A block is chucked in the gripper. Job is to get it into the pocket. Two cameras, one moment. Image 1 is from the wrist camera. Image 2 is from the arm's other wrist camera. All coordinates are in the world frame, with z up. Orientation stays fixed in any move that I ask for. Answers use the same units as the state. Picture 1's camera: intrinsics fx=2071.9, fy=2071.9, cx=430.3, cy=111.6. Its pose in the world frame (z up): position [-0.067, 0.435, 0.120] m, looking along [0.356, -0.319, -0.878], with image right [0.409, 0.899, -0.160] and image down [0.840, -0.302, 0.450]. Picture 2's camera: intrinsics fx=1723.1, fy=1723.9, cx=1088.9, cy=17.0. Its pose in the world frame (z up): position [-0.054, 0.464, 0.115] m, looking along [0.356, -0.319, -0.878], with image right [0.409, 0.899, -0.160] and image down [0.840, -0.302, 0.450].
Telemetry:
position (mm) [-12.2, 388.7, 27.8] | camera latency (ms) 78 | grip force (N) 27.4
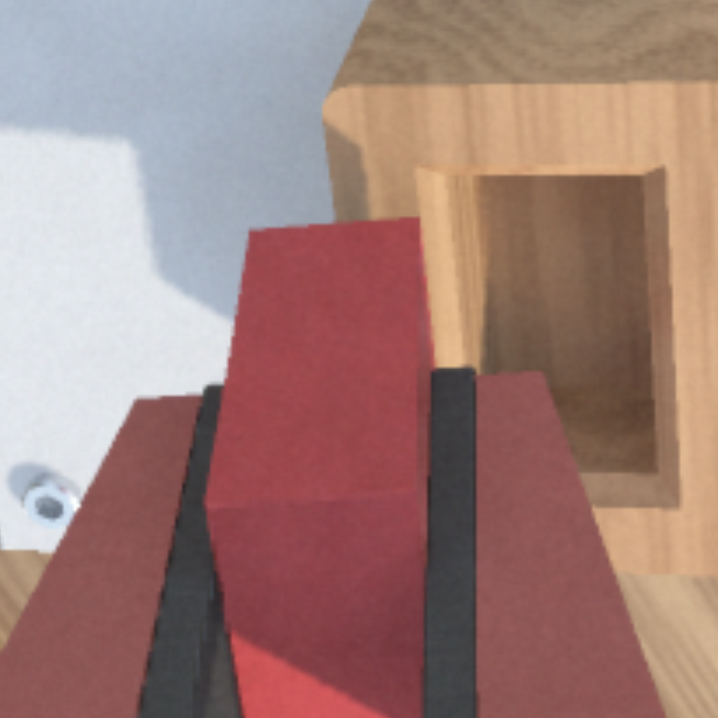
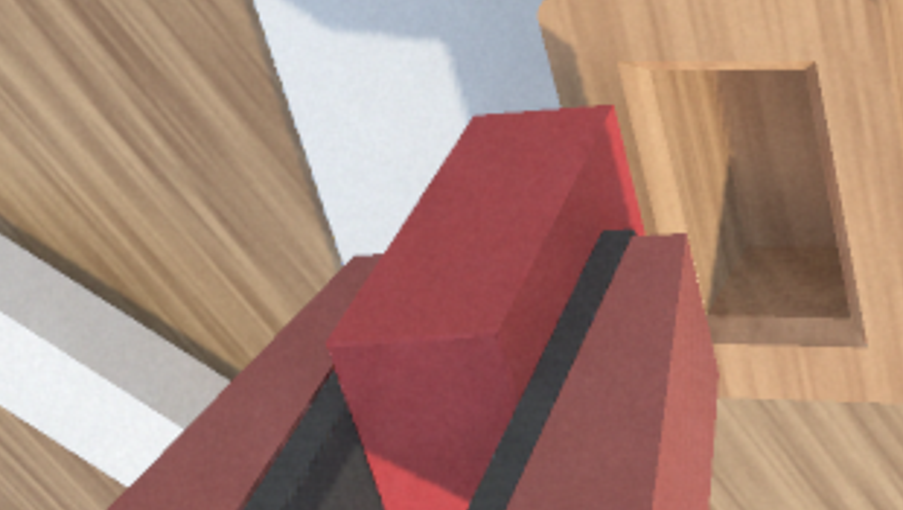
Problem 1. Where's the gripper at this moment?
[-12.2, 388.7, 27.8]
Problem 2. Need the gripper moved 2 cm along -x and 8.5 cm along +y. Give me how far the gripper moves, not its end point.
[-20.0, 85.0, 0.0]
